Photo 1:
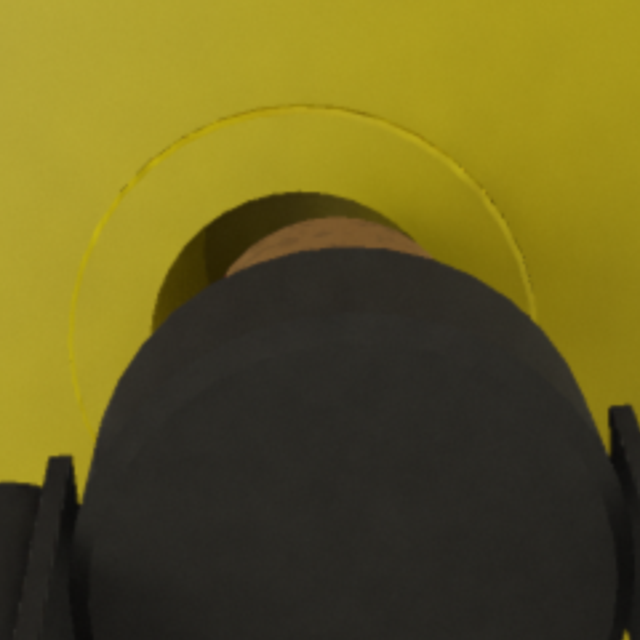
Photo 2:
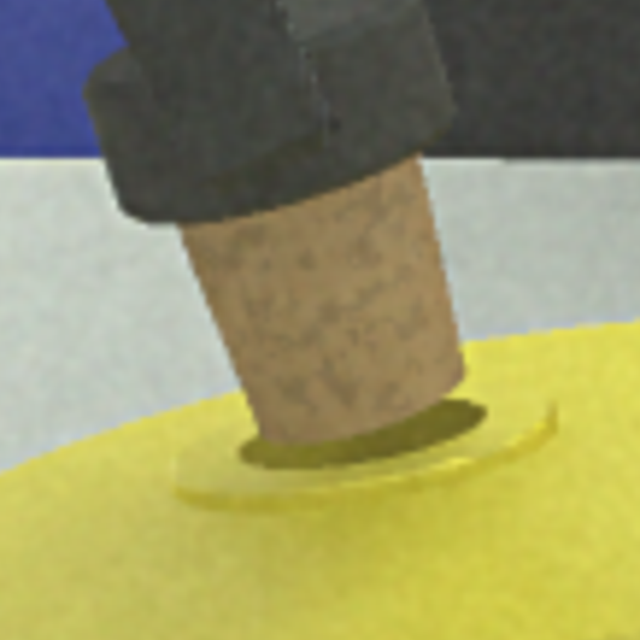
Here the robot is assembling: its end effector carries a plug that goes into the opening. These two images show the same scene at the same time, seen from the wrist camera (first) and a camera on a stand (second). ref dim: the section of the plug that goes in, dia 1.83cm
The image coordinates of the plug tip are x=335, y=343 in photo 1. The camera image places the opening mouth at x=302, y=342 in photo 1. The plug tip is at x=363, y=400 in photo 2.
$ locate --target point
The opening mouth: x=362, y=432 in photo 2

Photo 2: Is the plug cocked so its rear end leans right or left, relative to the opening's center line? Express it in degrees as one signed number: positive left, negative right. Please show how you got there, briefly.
Tip at x=363, y=400
10 mm back along its center line: x=325, y=277
If it were straight, that would be at x=342, y=271
The difference has a component of 17.8 px left
At about 13.55 px/mm, that's 17.8 / 13.55 = 1.3 mm
Its rear end leans asin(1.3 / 10) = 7° that way, so its tip points right
Answer: +7
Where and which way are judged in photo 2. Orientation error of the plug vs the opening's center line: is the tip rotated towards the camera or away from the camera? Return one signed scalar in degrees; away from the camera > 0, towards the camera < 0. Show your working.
If it were straight, the plug would be seen about 77° from end-on
It's seen about 74° from end-on
Its rear end leans 77 - 74 = 3° towards the camera, so its tip points away from the camera
Answer: +3
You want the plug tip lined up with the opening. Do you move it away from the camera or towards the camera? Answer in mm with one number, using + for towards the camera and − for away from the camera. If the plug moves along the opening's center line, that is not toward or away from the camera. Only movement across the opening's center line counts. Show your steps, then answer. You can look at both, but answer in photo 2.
Photo 2: tip at x=363, y=400, opening at x=362, y=432
Photo 1: tip at x=335, y=343, opening at x=302, y=342
Let g be the gap along the axis, d the offset away from photo 2's camera, and s the offset to the right in photo 2
s ≈ 0.5 mm
In photo 2 it looks 2.3 mm out along the axis: 0.97 g + 0.23 d = 2.3
In photo 1 it looks 2.0 mm across the axis (right is positive): -0.94 d - 0.34 s = 2.0
Solving: g = 2.9 mm, d = -2.3 mm
Answer: -2.3
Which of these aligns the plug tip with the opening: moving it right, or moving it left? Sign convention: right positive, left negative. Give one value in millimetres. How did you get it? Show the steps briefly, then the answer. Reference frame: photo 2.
Tip at x=363, y=400, opening at x=362, y=432
Gap along the axis ≈ 3.0 mm
Pushed straight in, it lands at x=369, y=438
Its miss has a component of 6.3 px right
Scale that way ≈ 13.35 px/mm
Offset = 6.3 / 13.35 = 0.5 mm
Answer: -0.5
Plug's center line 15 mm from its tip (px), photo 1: x=343, y=450
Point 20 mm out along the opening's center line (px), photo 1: x=278, y=440
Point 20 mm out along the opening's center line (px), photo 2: x=320, y=176
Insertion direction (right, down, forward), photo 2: [0.13, 0.98, 0.18]
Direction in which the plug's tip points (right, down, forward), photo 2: [0.25, 0.94, 0.25]
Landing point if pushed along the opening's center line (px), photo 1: x=337, y=331
